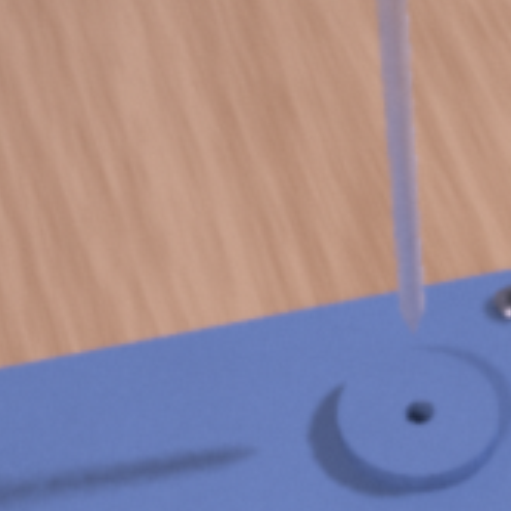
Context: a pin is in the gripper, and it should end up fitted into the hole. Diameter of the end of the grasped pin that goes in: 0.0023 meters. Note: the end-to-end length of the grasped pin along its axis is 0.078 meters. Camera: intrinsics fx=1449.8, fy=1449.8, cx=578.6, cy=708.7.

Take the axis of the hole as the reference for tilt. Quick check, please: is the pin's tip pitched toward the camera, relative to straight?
No
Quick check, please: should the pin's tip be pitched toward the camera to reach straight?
Yes
